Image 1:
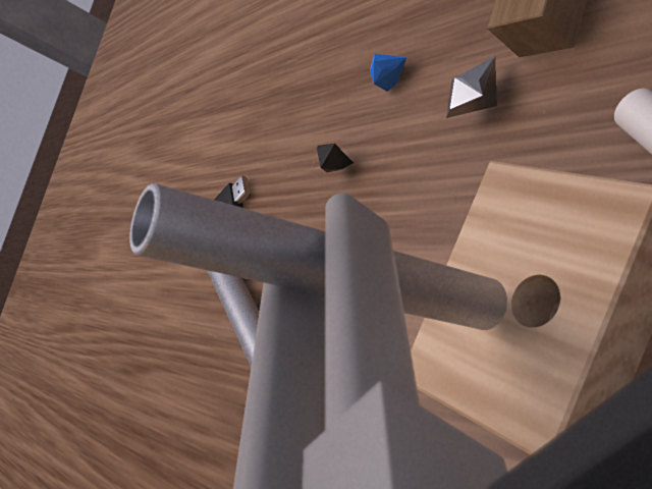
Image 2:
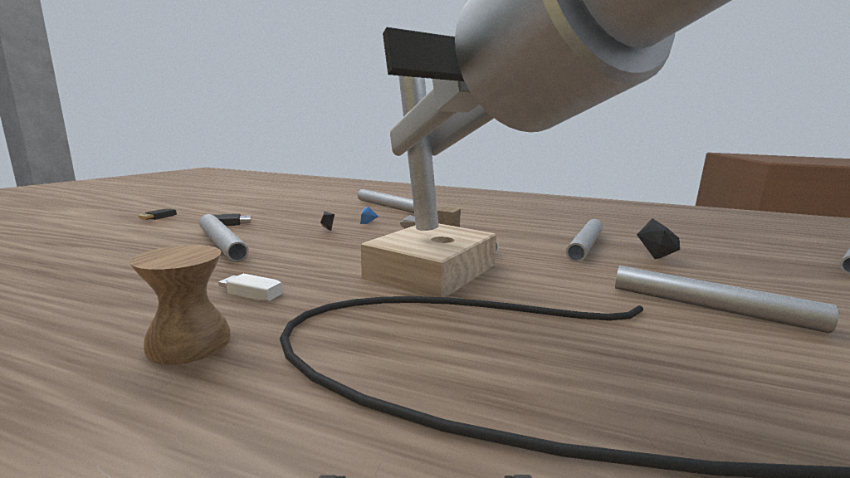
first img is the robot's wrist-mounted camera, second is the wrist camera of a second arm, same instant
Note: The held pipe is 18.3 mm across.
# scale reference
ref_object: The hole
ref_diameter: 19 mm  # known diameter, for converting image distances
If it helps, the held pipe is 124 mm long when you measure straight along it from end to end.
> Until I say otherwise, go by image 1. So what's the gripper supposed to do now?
Tilt the held pipe's tail end 8 deg up in the image and 4 deg closer to the camera, pivoting on its tip. Shift the held pipe 8.4 mm up in the image and 9.7 mm closer to the camera. Then push it straight in.
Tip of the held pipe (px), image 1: (486, 304)
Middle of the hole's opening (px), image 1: (535, 300)
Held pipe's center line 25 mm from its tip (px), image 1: (434, 291)
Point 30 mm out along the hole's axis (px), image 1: (484, 274)
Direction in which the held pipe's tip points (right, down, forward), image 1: [0.81, 0.22, 0.54]
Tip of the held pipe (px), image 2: (427, 227)
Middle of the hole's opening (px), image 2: (442, 239)
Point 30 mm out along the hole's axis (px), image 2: (444, 203)
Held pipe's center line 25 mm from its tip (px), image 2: (424, 196)
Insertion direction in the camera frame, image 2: [-0.03, 0.96, 0.27]
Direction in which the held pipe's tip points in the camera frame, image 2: [0.10, 0.94, 0.33]
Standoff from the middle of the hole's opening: 10.4 mm
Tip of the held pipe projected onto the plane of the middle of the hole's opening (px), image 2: (426, 239)
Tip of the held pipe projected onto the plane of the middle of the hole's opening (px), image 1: (503, 311)
